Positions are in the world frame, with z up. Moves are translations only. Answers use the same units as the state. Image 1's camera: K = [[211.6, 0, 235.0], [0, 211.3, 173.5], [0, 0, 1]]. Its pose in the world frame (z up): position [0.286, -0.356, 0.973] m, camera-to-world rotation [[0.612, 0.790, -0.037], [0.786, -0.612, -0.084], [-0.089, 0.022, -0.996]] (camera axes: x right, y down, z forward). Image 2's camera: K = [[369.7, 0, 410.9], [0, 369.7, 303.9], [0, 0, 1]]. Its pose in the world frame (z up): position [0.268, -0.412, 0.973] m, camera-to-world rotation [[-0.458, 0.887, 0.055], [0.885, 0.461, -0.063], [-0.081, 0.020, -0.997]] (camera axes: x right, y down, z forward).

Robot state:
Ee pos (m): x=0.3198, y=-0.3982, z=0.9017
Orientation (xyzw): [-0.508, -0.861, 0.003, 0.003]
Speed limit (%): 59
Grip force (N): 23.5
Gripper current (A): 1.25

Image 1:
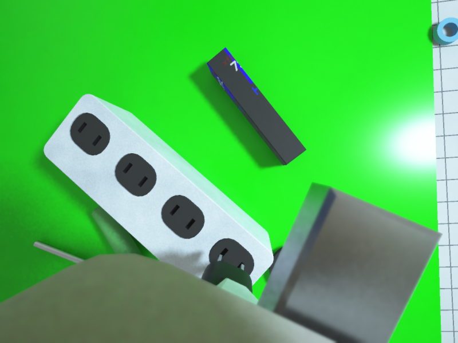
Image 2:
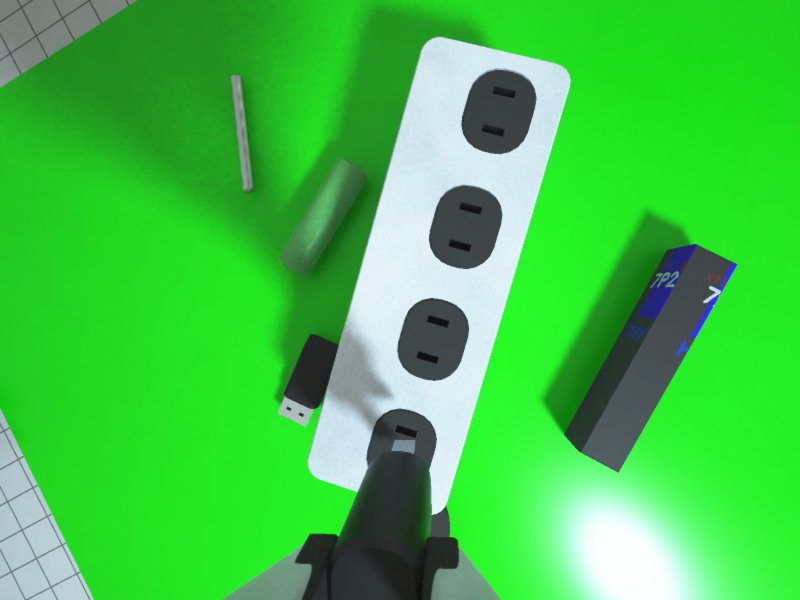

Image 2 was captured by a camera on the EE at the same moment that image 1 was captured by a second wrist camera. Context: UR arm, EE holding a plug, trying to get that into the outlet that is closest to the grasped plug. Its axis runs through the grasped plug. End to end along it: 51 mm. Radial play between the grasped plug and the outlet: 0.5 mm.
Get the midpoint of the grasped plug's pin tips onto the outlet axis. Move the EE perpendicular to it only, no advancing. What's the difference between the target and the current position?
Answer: x=0.0019, y=-0.0020, z=0.0000

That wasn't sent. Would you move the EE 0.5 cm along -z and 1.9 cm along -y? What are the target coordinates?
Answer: x=0.3198, y=-0.4172, z=0.8967
